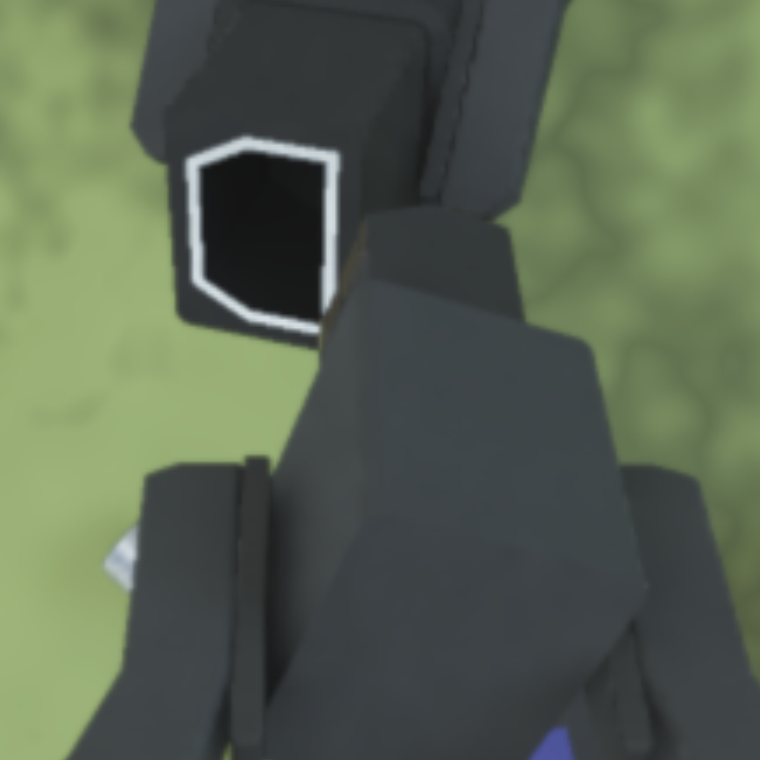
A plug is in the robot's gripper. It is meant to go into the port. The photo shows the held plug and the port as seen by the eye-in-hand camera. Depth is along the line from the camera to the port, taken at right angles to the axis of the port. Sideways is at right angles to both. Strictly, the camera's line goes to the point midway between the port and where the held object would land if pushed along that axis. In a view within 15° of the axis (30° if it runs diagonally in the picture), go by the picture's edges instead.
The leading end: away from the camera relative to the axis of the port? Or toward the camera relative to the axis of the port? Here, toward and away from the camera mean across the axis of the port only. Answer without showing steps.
Toward
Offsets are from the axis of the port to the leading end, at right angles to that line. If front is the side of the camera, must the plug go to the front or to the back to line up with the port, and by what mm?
To the back, 7.4 mm.
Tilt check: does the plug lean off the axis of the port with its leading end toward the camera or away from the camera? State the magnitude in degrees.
9° away
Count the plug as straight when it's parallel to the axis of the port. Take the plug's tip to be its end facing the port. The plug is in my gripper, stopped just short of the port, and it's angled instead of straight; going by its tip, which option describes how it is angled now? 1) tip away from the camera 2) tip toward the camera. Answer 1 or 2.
1
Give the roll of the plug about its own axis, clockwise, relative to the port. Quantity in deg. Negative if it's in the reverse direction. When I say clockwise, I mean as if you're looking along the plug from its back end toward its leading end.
+18
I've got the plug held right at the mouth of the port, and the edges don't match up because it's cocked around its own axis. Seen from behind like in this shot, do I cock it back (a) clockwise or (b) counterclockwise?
b
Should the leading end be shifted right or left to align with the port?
Left
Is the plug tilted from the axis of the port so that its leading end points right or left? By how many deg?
16° left
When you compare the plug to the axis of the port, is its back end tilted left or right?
Right
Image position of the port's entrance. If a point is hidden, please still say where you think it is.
(261, 235)
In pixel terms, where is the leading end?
(405, 289)
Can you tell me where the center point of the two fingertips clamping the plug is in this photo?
(415, 486)
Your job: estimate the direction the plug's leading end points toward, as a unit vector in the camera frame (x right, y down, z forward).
[0.04, -0.71, 0.71]
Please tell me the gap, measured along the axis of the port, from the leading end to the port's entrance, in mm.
6.5
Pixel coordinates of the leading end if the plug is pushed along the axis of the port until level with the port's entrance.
(428, 241)
